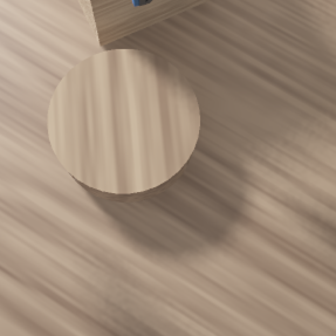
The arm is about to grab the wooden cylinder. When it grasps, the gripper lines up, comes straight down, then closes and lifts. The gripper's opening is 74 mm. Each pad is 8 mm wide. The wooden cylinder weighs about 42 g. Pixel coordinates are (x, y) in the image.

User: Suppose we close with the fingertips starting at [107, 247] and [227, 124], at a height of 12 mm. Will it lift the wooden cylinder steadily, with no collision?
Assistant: No
